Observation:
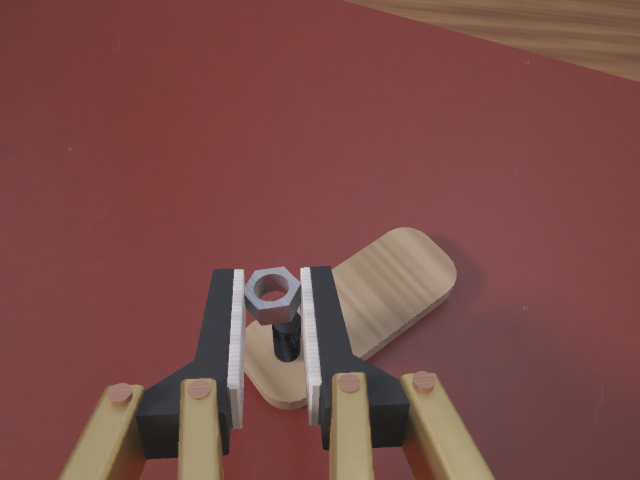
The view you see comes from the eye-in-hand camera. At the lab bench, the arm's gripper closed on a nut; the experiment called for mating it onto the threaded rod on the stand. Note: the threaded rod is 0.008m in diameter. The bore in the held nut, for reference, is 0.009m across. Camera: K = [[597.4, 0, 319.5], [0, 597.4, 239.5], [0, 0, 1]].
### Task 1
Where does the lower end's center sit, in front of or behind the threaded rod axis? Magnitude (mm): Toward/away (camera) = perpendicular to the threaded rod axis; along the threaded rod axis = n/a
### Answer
Behind, 1.3 mm
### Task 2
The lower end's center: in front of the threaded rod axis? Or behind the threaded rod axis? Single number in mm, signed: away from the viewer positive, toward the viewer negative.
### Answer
1.3
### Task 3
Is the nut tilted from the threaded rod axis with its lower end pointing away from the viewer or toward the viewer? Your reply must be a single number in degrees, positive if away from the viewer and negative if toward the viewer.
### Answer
-12
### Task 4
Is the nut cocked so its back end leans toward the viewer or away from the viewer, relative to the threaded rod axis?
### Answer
Away
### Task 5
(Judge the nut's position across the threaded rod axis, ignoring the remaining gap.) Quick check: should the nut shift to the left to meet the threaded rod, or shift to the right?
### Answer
It should shift to the right.
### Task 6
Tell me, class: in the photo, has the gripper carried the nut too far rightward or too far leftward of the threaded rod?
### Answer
It has carried it too far leftward.
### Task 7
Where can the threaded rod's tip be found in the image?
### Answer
[286, 320]
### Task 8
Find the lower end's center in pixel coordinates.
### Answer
[274, 304]
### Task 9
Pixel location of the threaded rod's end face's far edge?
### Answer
[285, 307]
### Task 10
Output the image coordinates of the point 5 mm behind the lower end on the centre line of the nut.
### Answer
[272, 292]
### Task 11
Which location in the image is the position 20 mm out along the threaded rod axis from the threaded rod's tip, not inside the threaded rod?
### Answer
[285, 284]
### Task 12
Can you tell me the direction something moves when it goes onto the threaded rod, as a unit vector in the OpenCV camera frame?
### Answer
[-0.04, 0.54, 0.84]
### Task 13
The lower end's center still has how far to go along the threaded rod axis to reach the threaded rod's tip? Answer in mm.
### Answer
7.1 mm
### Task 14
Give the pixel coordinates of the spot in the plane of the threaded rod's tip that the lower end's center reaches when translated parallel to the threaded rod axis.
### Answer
[275, 316]
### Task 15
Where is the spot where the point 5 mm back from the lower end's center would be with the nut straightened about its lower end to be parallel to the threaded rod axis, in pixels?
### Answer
[273, 295]
